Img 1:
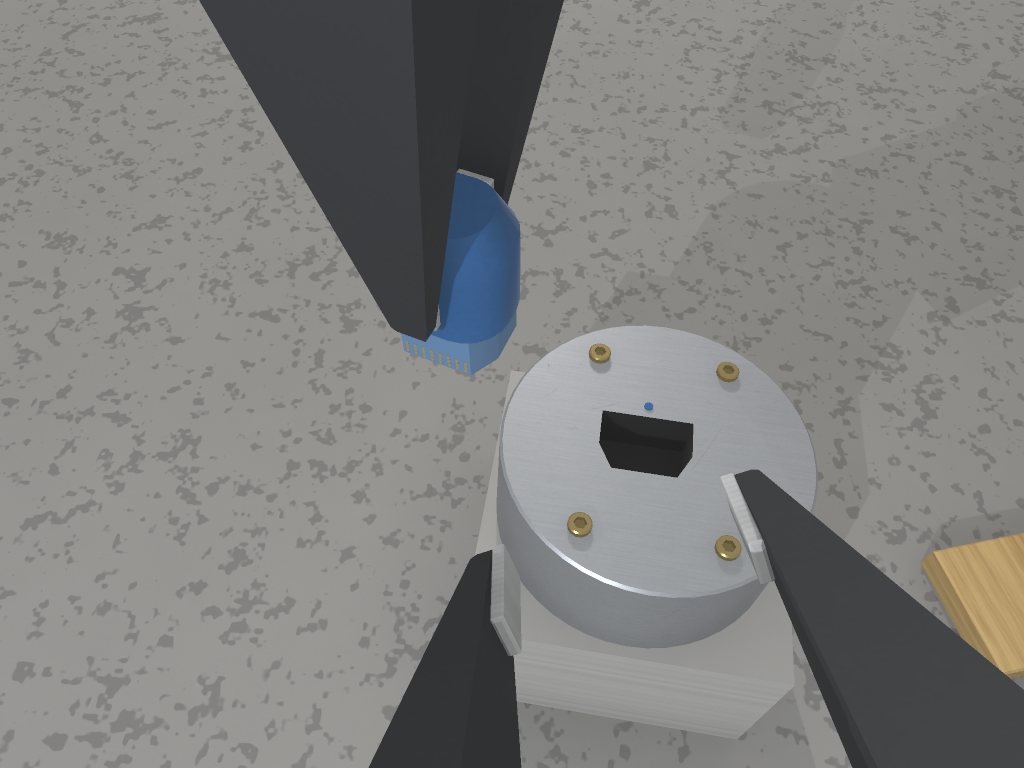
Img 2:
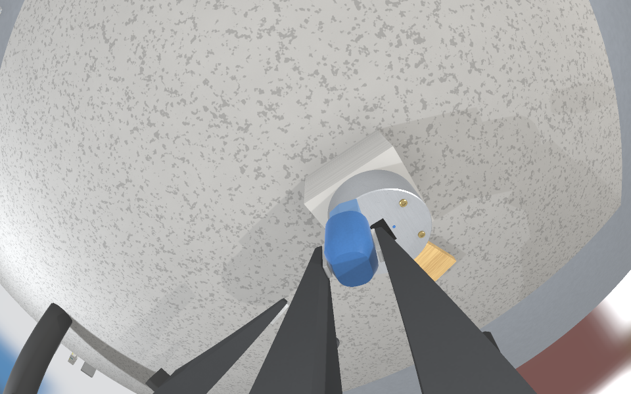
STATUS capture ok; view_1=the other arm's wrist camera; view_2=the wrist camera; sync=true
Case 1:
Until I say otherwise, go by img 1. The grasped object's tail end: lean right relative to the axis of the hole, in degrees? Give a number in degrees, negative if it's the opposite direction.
-2
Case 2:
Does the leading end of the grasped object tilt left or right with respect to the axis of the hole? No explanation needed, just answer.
right
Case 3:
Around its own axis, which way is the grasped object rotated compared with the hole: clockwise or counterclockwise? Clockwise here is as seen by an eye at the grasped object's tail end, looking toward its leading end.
clockwise
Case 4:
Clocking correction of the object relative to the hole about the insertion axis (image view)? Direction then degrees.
CCW 15 deg
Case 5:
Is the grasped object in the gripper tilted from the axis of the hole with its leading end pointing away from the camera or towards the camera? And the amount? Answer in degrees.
away, 3°
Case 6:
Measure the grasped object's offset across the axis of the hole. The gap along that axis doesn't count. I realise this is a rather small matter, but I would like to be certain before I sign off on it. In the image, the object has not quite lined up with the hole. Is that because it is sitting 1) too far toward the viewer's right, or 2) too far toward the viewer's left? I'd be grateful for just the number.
2
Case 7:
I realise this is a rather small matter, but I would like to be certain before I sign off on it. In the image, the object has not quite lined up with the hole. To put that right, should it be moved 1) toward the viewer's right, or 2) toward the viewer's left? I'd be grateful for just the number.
1
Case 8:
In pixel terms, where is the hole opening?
(646, 444)
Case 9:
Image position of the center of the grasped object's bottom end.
(453, 336)
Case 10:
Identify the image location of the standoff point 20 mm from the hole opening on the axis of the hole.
(663, 390)
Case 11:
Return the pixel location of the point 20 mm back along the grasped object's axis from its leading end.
(446, 265)
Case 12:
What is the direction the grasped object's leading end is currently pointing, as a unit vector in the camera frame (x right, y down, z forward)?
[0.01, 0.55, 0.83]
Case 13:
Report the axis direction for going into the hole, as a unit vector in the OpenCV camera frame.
[-0.04, 0.59, 0.81]
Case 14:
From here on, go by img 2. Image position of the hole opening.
(380, 234)
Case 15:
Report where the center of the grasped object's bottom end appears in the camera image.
(348, 219)
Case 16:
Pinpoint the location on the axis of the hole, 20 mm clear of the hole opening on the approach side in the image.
(387, 254)
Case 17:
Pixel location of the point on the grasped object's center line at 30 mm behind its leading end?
(352, 262)
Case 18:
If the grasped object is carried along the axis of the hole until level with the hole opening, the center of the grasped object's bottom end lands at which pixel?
(341, 190)
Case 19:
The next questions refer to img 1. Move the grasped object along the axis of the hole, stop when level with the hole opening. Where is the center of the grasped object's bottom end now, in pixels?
(456, 427)
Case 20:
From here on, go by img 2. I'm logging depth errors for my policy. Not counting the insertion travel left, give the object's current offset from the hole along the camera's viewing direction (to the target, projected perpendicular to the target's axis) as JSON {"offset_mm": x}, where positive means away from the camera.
{"offset_mm": -39.1}
